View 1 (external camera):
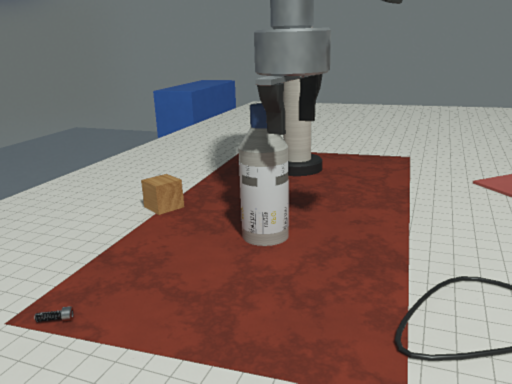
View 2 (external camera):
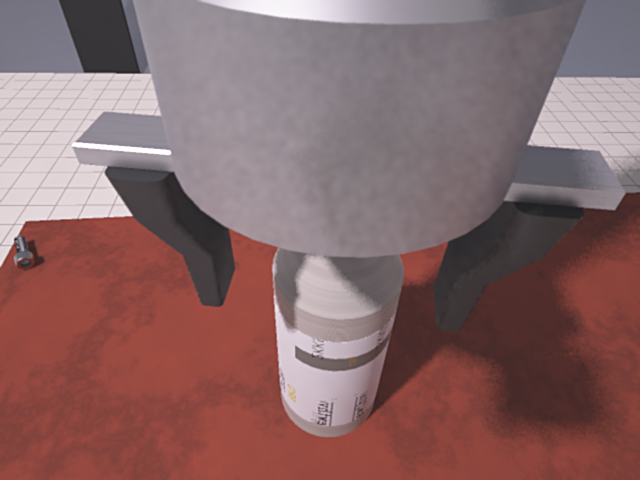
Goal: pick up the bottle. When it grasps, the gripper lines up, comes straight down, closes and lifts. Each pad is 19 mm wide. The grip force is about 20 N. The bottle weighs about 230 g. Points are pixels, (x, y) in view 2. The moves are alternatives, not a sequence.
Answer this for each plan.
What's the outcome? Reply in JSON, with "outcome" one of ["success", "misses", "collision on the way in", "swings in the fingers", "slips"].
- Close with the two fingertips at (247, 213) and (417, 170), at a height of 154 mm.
{"outcome": "success"}
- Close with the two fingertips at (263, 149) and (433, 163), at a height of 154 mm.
{"outcome": "slips"}
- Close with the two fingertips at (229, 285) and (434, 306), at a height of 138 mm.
{"outcome": "misses"}
